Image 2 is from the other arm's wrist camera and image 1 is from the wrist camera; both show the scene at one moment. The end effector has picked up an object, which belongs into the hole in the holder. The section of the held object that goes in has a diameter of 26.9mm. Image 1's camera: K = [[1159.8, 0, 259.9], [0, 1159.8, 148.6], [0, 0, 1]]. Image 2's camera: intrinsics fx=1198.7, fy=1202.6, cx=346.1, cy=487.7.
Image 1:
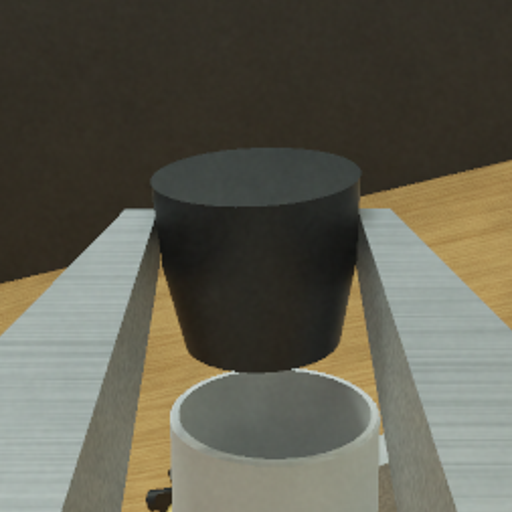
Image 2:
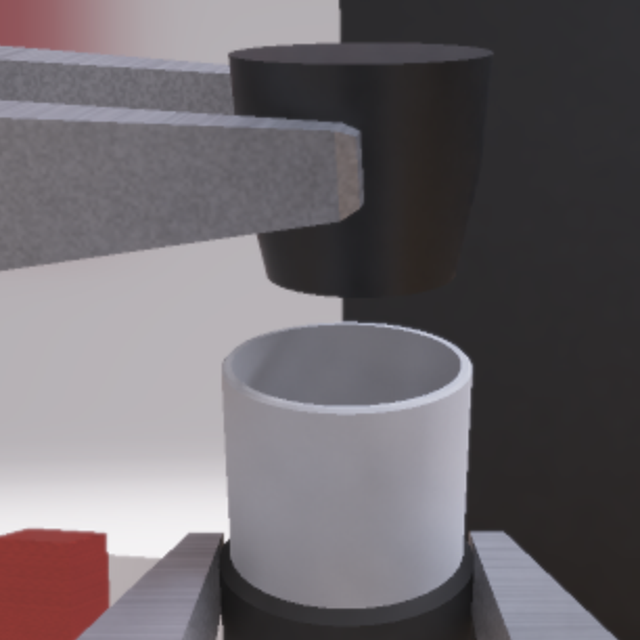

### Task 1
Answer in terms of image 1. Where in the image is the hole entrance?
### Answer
(274, 410)

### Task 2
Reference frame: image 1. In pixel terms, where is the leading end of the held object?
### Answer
(263, 338)

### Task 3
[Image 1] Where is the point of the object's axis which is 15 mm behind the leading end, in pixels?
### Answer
(258, 238)

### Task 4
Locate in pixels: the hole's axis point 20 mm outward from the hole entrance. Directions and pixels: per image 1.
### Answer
(274, 278)

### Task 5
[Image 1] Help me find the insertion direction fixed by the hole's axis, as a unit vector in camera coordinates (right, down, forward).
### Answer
[0.00, 0.97, 0.24]

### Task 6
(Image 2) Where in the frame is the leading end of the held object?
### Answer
(360, 272)

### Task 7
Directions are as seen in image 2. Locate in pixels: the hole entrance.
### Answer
(346, 361)

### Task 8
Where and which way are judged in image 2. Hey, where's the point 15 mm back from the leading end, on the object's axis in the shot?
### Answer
(360, 139)

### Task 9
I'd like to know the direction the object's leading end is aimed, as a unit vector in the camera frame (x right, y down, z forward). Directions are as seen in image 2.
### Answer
[0.01, 0.91, 0.41]

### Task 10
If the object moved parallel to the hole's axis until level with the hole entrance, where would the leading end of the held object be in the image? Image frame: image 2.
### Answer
(360, 357)

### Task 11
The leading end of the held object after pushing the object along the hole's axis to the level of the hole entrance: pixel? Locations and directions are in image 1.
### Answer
(263, 406)

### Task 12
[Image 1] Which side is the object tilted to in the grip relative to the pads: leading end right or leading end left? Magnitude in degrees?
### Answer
2 degrees right

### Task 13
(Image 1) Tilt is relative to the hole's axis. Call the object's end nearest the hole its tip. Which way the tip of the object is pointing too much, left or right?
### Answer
It points too much to the right.

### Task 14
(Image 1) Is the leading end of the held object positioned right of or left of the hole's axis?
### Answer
Left

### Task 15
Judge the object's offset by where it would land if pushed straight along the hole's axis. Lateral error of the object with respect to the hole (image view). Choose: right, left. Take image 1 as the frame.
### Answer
Left

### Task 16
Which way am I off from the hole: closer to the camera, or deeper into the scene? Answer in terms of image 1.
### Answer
Deeper into the scene.

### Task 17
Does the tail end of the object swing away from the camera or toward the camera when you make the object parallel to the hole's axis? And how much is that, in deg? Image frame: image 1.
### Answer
1 degree away
